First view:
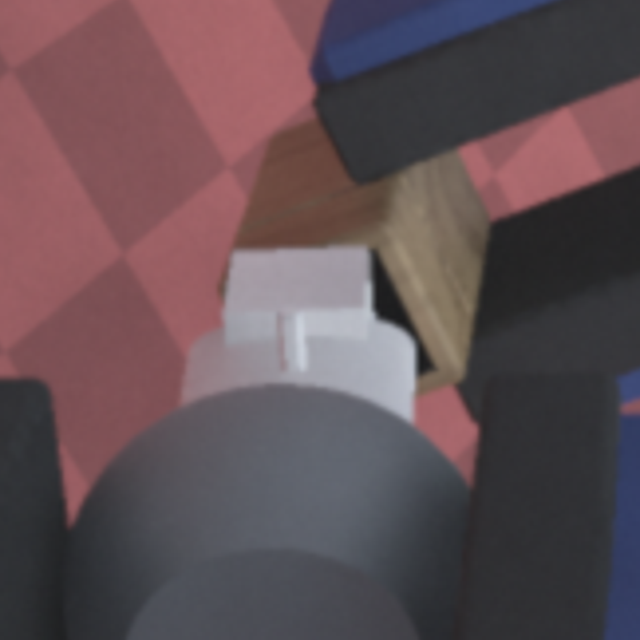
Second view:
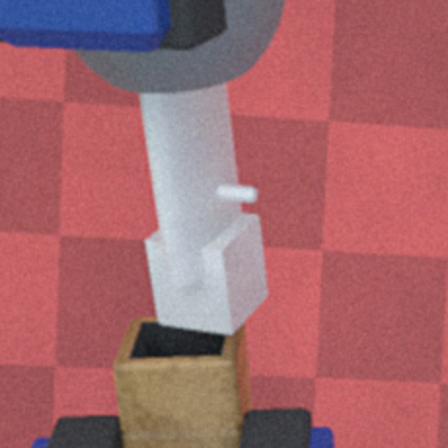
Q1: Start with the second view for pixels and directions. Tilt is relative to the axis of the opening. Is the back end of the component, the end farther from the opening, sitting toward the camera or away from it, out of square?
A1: Toward the camera

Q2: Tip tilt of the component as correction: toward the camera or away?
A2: As correction, the tip should be tilted 5° toward the camera.

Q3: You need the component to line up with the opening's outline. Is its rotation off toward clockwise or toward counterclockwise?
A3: It's off toward clockwise.

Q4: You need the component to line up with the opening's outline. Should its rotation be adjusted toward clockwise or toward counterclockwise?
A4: It should be adjusted toward counterclockwise.

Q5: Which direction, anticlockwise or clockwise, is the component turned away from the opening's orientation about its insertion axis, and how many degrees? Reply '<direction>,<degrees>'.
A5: clockwise,22

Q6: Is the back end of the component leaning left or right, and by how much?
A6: Left, 2°

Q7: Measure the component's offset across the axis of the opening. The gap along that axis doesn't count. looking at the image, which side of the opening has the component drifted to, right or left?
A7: right

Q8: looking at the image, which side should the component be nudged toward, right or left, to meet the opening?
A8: left
